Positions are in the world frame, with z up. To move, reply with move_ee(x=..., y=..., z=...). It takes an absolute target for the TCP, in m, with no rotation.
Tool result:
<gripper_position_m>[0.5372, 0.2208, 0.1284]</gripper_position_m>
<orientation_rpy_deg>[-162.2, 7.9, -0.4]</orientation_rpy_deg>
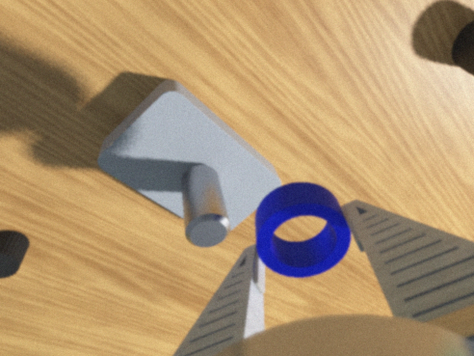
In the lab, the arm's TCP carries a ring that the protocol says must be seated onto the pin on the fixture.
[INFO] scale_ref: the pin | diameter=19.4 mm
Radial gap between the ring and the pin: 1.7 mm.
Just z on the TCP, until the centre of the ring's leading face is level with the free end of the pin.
move_ee(x=0.5372, y=0.2208, z=0.1127)

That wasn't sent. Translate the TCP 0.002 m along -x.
move_ee(x=0.5352, y=0.2208, z=0.1284)
